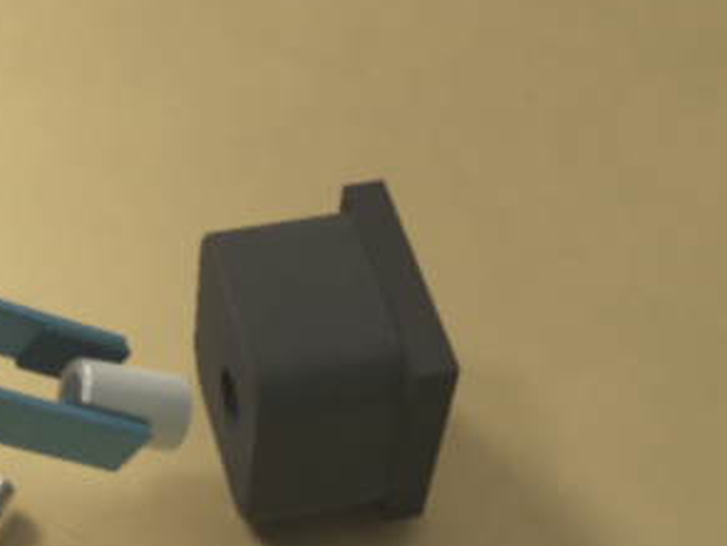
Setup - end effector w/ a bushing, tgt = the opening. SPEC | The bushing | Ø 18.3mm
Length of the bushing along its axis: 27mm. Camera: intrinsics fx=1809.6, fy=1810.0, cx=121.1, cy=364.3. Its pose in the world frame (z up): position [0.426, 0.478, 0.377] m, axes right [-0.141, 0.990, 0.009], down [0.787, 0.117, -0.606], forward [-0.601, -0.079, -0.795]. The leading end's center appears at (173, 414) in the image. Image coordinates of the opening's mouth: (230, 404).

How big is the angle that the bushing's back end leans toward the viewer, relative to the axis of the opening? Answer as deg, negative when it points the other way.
20

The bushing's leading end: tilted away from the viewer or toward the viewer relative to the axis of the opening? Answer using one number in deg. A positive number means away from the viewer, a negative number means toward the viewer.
20

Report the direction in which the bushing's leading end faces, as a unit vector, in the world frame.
[-0.26, 0.86, -0.43]

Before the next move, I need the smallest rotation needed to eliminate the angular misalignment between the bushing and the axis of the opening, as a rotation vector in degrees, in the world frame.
[24, 9, 3]

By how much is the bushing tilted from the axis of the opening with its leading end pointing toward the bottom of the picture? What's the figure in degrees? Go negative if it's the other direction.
17

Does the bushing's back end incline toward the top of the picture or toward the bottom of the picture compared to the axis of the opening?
Up

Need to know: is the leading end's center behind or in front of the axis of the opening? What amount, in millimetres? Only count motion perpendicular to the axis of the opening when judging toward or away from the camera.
Unclear from this view: somewhere between 8.0 mm in front and 5.0 mm behind. A closer look or another angle would help.

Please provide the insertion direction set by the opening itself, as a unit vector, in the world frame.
[-0.34, 0.94, 0.00]

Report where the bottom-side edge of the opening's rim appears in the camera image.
(237, 443)

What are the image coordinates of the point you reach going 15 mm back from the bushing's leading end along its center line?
(116, 404)

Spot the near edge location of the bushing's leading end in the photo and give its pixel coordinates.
(191, 415)

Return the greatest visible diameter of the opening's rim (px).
79 px

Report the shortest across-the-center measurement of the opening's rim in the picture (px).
15 px

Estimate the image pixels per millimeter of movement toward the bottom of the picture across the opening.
4.2

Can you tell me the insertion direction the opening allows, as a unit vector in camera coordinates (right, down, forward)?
[0.98, -0.16, 0.13]

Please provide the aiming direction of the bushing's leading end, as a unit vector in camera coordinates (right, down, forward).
[0.89, 0.16, 0.43]

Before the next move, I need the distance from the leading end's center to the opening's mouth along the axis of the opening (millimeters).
13.9 mm

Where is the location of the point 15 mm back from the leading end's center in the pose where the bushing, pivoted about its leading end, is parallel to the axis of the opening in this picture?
(111, 424)

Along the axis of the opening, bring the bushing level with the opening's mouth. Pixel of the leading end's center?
(230, 405)
